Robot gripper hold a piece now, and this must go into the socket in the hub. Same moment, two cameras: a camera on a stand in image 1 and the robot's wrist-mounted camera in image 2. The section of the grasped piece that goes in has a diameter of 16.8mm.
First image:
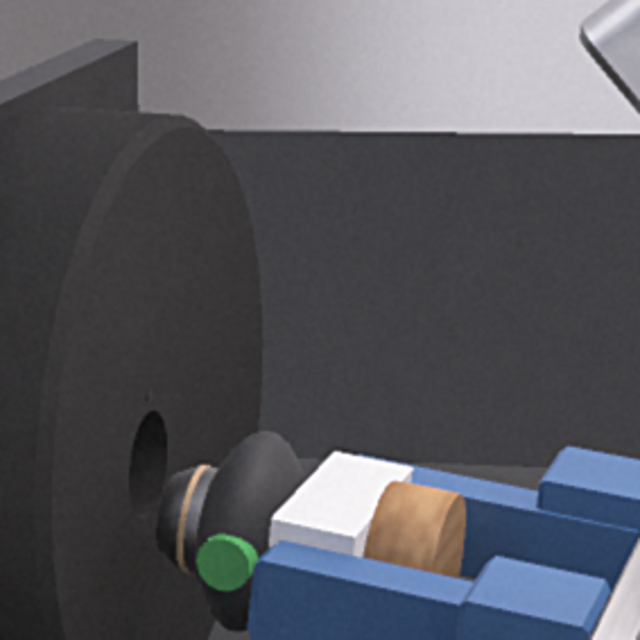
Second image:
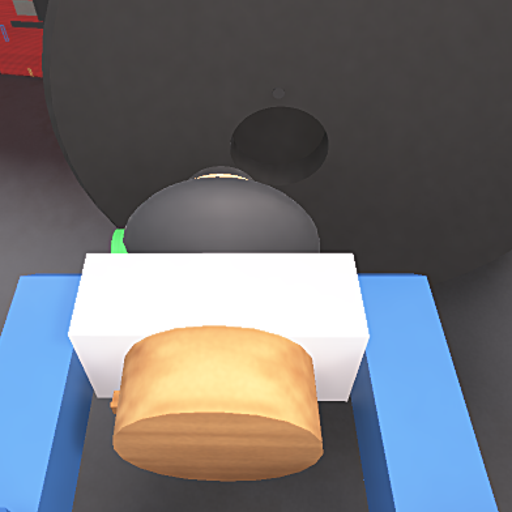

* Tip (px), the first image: [169, 513]
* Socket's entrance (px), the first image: [148, 464]
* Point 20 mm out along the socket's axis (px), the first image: [266, 480]
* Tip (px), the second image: [221, 191]
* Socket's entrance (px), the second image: [278, 148]
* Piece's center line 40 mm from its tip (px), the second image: [217, 419]
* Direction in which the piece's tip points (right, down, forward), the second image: [0.04, -0.72, 0.69]
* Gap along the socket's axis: 7.4 mm
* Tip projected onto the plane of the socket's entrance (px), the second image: [223, 165]
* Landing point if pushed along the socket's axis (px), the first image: [125, 506]

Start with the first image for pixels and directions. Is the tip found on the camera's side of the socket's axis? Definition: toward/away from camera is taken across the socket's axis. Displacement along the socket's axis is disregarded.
Yes

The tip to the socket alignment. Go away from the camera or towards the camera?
Away

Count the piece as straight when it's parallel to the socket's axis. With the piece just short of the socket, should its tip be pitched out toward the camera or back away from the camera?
Back away from the camera

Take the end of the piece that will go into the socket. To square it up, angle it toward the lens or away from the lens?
Away from the lens

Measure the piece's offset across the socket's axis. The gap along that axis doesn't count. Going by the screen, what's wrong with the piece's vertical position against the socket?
It's low

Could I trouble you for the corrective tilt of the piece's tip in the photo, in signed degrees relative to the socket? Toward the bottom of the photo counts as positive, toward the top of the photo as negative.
+4°

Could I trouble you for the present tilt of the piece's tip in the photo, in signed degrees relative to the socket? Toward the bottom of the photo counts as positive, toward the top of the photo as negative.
-4°

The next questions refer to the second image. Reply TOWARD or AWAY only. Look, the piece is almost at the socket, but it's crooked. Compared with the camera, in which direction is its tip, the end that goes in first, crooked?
TOWARD

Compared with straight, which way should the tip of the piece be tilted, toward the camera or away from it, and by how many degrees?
Away from the camera, 5°
